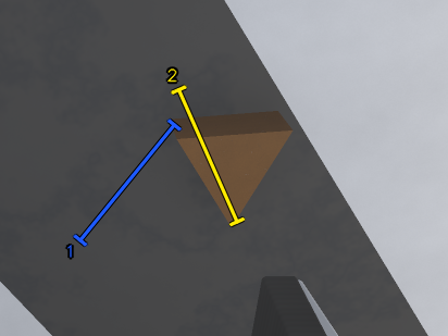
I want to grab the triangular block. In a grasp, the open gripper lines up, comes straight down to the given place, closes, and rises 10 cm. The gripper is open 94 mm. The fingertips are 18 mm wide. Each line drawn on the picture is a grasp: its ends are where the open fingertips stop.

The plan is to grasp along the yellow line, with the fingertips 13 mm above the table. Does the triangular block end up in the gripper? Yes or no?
Yes
